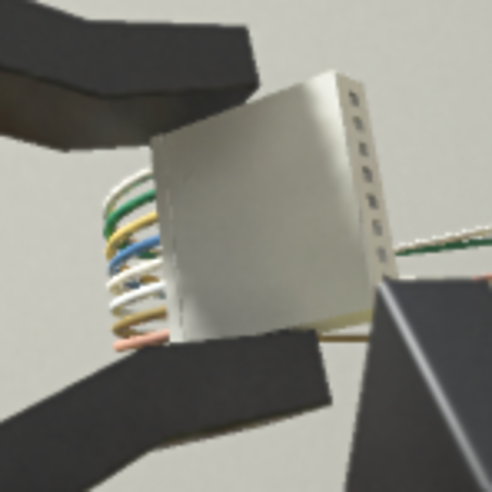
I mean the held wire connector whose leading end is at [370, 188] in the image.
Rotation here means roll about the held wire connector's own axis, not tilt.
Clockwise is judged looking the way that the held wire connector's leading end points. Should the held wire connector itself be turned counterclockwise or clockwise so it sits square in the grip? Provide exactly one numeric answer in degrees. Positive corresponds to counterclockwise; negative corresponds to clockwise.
-7
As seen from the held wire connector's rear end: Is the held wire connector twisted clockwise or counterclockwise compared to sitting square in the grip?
Counterclockwise
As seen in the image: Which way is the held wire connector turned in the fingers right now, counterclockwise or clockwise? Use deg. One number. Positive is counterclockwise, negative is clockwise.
-7
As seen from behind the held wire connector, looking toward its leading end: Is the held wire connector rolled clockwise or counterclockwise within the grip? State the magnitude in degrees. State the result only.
7 degrees counterclockwise
